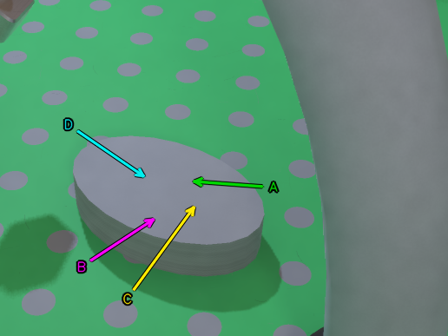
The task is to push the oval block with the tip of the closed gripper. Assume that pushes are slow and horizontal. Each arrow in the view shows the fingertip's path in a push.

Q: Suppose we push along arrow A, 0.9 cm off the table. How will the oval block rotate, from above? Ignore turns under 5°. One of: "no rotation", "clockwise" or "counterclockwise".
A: counterclockwise
